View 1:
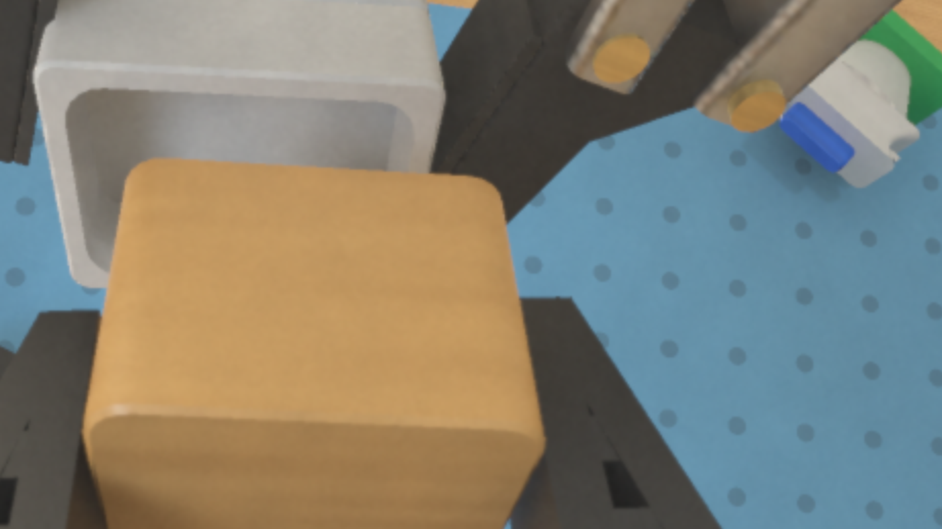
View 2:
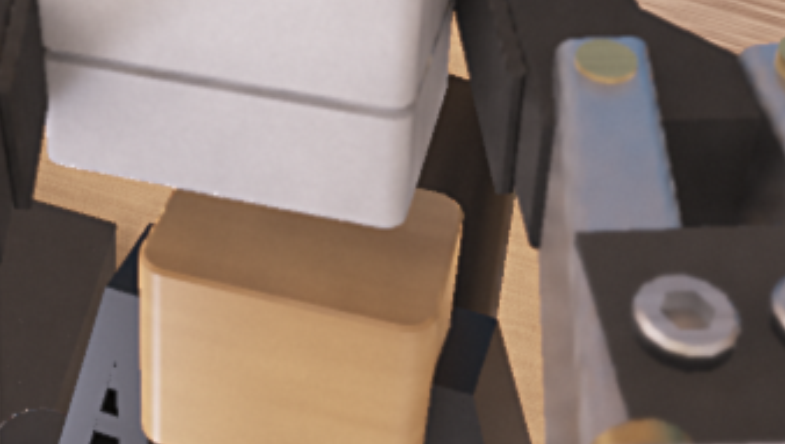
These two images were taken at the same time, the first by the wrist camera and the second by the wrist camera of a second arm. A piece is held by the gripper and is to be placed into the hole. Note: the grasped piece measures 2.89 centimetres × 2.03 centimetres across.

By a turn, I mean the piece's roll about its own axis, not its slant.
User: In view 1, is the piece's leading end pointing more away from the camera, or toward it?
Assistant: away
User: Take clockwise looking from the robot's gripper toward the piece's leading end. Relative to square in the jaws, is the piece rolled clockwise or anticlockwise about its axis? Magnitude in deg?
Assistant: clockwise, 5°
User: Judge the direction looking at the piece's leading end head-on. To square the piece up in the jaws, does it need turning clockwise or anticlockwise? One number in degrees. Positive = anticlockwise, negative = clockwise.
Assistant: -5
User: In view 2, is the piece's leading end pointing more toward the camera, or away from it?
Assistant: toward
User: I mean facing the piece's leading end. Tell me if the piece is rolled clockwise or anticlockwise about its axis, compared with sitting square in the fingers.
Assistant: anticlockwise
